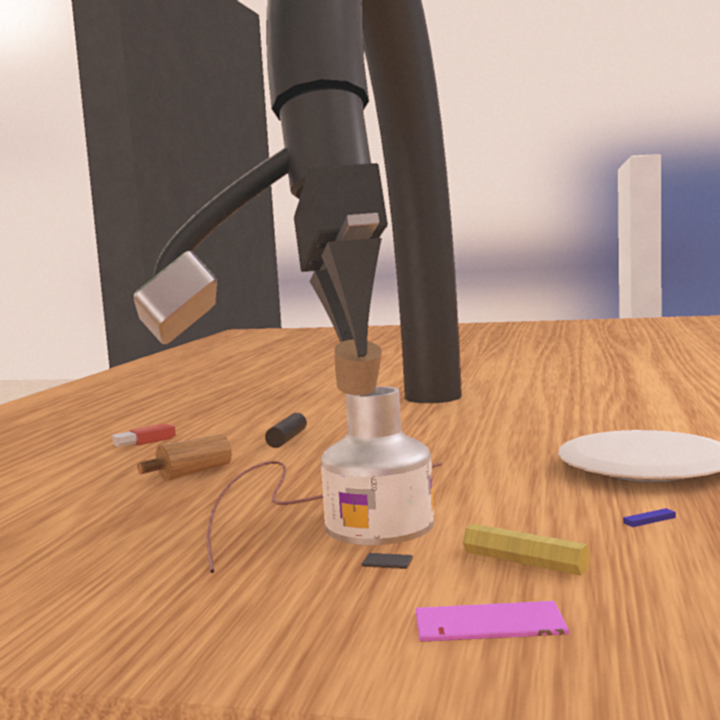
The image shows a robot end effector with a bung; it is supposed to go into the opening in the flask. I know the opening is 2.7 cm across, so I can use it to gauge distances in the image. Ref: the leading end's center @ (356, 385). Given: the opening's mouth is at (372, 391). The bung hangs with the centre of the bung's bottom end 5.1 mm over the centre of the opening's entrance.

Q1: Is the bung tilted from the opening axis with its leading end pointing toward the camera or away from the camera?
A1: Away
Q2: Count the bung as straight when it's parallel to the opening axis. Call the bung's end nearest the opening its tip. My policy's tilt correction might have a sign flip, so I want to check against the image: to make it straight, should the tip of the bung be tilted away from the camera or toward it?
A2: The tip should be tilted toward the camera.
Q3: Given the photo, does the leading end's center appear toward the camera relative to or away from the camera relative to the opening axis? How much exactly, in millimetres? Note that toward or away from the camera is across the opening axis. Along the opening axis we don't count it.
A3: Hard to tell from this view: probably between 13 mm toward and 1 mm away. I'd look again from closer, or from another side.
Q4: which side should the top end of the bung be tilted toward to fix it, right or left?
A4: left
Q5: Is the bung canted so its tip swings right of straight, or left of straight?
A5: Left
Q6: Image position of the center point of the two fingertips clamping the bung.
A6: (357, 361)
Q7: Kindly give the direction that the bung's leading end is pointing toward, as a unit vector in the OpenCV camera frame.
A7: [-0.04, 0.88, 0.47]
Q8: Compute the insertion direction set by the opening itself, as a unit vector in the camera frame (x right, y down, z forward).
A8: [0.06, 0.99, 0.15]
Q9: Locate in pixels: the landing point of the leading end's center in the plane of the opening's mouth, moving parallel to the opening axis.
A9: (356, 394)
